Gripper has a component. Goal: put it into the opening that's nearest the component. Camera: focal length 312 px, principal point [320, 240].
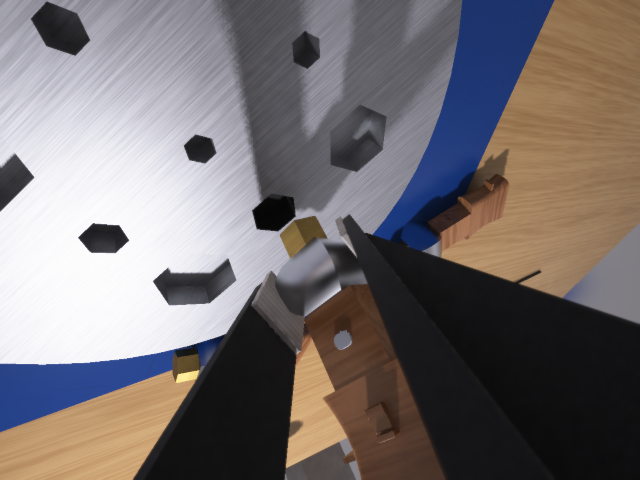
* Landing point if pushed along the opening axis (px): [288, 211]
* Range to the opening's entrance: 11.8 cm
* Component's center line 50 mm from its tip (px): [368, 364]
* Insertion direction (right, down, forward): [-0.43, -0.63, 0.65]
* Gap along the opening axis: 11.1 mm
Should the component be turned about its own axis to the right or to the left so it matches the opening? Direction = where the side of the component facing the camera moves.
Right
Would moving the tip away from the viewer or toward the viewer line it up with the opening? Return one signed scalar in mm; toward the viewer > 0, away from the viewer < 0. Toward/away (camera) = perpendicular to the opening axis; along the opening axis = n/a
2.8
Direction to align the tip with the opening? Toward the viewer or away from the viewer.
Toward
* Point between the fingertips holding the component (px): [319, 266]
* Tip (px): [300, 229]
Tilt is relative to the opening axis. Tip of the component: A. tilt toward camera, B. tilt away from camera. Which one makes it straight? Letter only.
B
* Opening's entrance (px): [274, 213]
